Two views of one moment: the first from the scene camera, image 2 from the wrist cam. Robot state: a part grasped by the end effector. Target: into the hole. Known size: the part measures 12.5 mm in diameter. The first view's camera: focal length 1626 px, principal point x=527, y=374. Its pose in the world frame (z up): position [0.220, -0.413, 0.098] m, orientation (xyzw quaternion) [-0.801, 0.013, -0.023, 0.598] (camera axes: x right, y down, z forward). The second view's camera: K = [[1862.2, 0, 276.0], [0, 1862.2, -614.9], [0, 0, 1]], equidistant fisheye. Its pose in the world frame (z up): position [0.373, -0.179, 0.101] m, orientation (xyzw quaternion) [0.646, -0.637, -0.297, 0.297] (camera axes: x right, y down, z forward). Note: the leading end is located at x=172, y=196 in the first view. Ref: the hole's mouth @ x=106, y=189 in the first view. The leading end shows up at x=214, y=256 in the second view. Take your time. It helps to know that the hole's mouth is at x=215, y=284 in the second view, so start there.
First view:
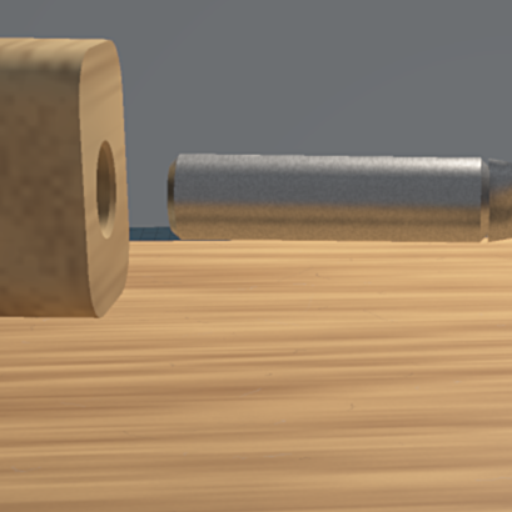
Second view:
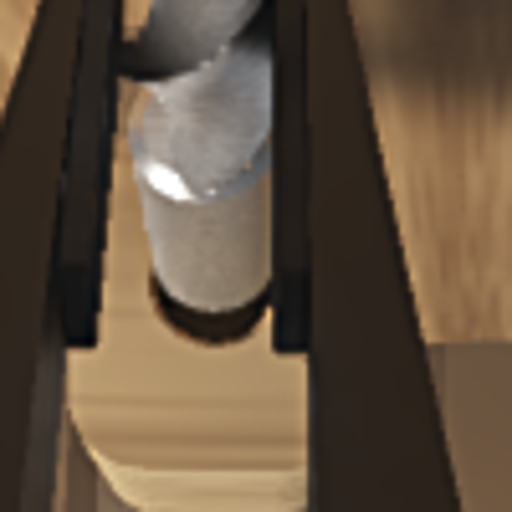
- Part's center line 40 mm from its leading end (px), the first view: x=446, y=200
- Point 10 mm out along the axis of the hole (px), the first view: x=175, y=190
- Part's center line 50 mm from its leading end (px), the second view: x=203, y=111
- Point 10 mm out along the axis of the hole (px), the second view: x=213, y=263
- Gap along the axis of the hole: 9.5 mm
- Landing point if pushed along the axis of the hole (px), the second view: x=216, y=276
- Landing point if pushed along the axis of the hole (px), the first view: x=106, y=195
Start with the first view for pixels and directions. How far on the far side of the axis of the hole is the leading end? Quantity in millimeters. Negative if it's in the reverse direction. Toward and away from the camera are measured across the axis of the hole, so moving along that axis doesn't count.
0.1
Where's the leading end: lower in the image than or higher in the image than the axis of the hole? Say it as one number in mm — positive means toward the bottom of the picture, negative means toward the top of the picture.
0.9
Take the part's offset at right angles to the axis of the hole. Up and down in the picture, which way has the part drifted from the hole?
Down
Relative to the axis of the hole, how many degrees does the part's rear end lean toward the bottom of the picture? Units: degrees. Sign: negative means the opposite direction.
0.0
